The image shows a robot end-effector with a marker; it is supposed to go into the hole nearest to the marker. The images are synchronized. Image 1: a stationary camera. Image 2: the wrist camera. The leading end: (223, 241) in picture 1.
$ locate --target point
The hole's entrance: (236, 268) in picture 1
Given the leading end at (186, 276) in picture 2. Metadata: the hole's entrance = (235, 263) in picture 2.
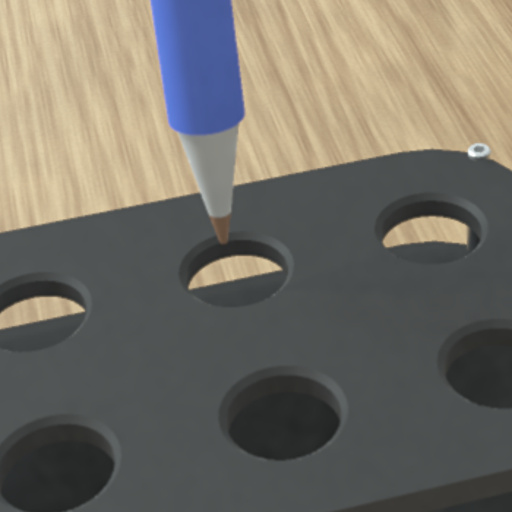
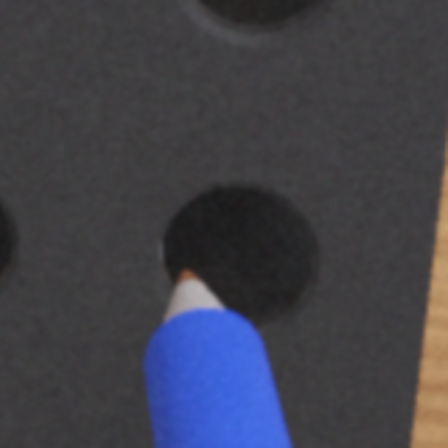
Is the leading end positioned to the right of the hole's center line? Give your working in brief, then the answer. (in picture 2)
Leading end at (186, 276), hole at (235, 263)
Gap along the axis ≈ 10.5 mm
Pushed straight in, it lands at (190, 241)
Its miss has a component of 47.0 px to the left
Scale that way ≈ 8.74 px/mm
Offset = 47.0 / 8.74 = 5.4 mm
Answer: no

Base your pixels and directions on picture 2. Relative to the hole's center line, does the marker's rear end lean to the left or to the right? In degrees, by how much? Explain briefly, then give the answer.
Leading end at (186, 276)
30 mm back along its center line: (211, 393)
If it were straight, that would be at (173, 391)
The difference has a component of 37.5 px to the right
At about 10.36 px/mm, that's 37.5 / 10.36 = 3.6 mm
Its rear end leans asin(3.6 / 30) = 7° that way, so its leading end points to the left
Answer: right, 7°

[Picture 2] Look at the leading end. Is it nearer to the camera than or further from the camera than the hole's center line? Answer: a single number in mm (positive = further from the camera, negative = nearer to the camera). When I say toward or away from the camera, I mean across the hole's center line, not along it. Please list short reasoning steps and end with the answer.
Picture 2: leading end at (186, 276), hole at (235, 263)
Picture 1: leading end at (223, 241), hole at (236, 268)
Let g be the gap along the axis, d the offset away from picture 2's camera, and s the offset to the right in picture 2
s ≈ -5.4 mm
In picture 2 it looks 1.7 mm out along the axis: 0.36 g + 0.93 d + 0.03 s = 1.7
In picture 1 it looks 4.5 mm out along the axis: 0.76 g + 0.07 d + 0.64 s = 4.5
Solving: g = 10.7 mm, d = -2.1 mm
Answer: -2.1
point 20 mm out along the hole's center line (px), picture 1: (225, 173)
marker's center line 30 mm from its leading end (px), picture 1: (201, 76)
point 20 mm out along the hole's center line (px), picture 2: (231, 332)
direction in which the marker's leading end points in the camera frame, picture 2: [-0.11, -0.54, 0.84]
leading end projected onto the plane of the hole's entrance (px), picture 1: (229, 290)

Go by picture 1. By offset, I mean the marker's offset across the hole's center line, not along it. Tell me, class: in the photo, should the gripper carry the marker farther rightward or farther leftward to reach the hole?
It should carry it farther rightward.

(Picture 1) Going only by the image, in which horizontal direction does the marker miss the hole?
Leftward
